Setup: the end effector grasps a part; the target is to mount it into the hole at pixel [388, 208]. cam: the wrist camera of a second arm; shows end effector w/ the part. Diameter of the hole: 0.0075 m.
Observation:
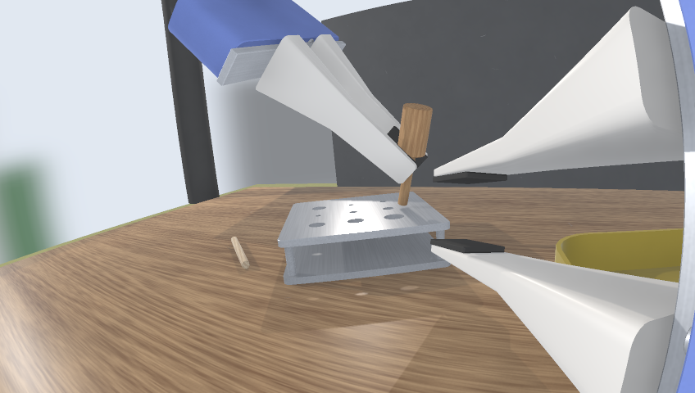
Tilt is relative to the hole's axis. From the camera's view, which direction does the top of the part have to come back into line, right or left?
Left
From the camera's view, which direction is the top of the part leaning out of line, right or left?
Right
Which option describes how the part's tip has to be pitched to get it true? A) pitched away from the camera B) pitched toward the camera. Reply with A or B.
B
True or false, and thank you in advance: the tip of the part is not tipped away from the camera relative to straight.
False
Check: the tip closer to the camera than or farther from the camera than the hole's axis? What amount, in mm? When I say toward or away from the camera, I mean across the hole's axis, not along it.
Can't tell exactly from this view: somewhere between 9.0 mm closer and 4.0 mm farther. I'd look again from closer, or from another side.
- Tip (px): (402, 203)
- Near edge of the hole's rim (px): (388, 209)
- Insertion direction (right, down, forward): [0.09, 0.97, 0.21]
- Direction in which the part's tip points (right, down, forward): [-0.09, 0.88, 0.47]
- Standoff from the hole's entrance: 2.5 mm
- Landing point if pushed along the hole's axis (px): (402, 206)
